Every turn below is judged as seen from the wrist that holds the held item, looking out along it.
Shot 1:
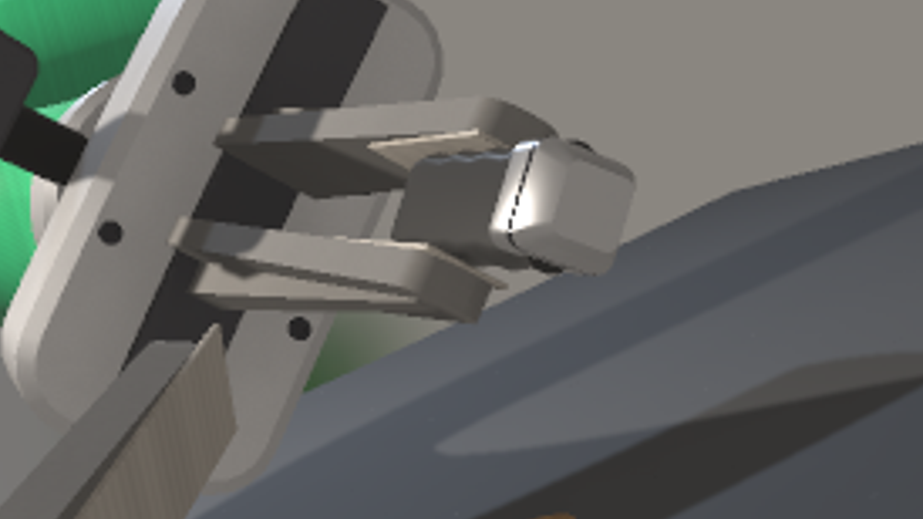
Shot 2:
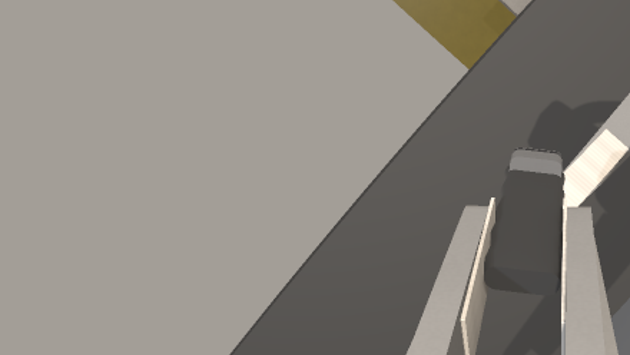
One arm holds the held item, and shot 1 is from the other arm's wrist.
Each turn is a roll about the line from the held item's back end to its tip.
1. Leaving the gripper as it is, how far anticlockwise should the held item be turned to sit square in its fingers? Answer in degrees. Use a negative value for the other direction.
7
